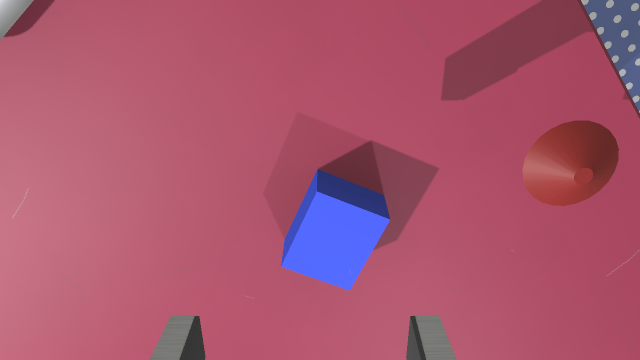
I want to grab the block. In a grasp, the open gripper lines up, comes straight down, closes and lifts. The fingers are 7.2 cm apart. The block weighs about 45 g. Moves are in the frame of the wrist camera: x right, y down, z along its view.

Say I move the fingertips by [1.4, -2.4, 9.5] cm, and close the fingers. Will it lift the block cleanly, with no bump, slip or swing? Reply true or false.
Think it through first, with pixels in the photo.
Open fingertips: [270, 236] and [400, 236]
Their height above the table: 0.6 cm
Way in: clear.
The fingers overlap it by 2.0 cm from their tips.
Width at the pads: 4.8 cm
Once gripped, the pads press on it about 5° from head-on.
Weight: about 45 g
Center of mass: [333, 230], 1.0 cm horizontally from the middle of where it's gripped
The pads can hold that.
Answer: true

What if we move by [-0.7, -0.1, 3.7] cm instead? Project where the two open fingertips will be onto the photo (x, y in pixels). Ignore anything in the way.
[207, 305] and [375, 305]

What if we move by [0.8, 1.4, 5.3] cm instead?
[249, 329] and [404, 329]

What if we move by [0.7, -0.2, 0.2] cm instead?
[222, 328] and [425, 328]
